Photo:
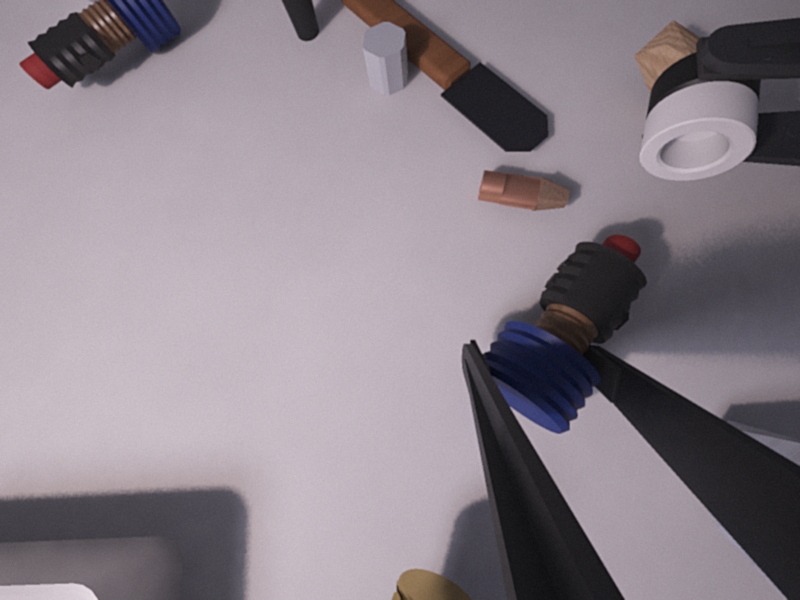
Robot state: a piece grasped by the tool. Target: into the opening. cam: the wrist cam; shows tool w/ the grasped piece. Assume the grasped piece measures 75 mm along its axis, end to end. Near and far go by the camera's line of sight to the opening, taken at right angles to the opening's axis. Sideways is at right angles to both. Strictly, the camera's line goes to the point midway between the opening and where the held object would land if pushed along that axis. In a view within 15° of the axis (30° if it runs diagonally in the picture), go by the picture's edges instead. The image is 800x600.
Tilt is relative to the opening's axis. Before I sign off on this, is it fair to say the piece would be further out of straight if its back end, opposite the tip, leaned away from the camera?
No
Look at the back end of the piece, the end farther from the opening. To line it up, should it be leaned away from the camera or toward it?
Away
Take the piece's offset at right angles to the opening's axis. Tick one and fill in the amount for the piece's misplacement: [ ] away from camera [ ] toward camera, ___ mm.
Away from camera, 48.2 mm
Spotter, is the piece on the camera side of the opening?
No
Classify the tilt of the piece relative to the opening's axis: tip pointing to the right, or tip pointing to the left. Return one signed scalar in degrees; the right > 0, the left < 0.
18
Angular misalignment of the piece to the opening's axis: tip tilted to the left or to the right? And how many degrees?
right, 18 degrees
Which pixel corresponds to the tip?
[622, 246]
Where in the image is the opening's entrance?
[692, 153]
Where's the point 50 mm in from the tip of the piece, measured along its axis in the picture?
[553, 346]
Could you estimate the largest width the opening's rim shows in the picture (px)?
71 px
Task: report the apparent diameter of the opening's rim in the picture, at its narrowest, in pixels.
35 px
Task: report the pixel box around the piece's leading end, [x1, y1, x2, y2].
[606, 234, 640, 257]
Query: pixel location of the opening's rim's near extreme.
[698, 133]
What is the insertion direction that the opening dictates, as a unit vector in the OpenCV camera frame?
[0.30, -0.93, 0.23]
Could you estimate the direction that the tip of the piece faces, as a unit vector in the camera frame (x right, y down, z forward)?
[0.62, -0.76, 0.20]
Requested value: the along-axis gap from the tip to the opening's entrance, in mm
2.5 mm
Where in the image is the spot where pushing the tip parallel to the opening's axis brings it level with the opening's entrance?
[623, 240]
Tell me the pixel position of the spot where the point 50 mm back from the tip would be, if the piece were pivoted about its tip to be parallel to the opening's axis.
[601, 370]
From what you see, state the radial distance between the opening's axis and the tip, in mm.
50.3 mm
